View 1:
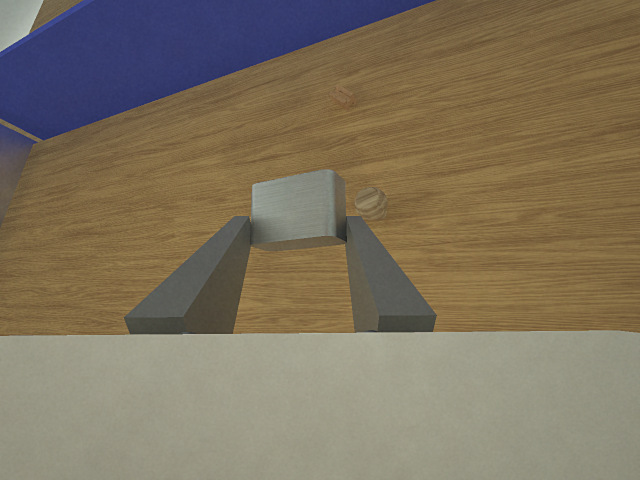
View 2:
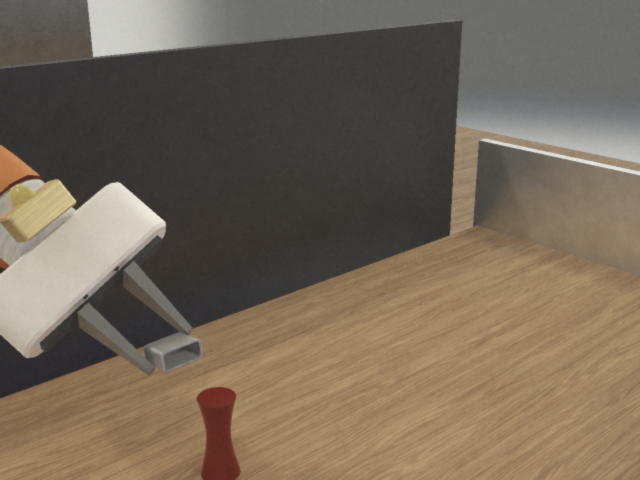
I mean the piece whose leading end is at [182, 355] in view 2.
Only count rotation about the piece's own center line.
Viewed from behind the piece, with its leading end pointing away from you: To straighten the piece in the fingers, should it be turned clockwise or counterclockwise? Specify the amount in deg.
26° clockwise
